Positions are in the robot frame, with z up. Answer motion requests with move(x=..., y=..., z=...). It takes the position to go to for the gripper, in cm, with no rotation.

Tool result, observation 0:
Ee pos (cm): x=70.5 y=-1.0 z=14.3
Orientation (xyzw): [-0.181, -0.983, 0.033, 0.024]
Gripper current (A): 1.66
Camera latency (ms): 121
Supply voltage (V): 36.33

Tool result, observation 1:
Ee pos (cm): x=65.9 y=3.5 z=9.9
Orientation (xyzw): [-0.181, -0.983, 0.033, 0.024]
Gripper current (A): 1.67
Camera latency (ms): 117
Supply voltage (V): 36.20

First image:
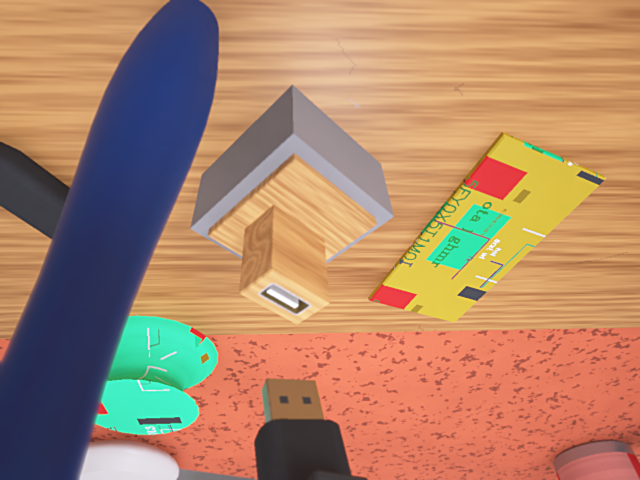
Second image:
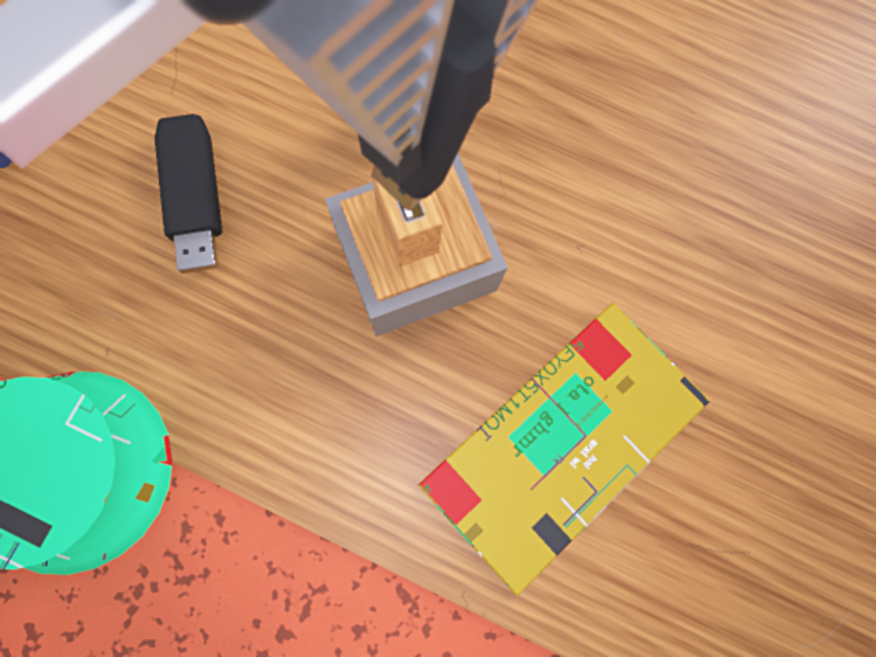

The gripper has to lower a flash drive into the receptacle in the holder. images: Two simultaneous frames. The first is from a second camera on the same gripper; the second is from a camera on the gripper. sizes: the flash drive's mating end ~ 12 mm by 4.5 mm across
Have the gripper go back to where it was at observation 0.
move(x=70.5, y=-1.0, z=14.3)

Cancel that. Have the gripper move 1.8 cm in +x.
move(x=67.7, y=3.5, z=9.9)
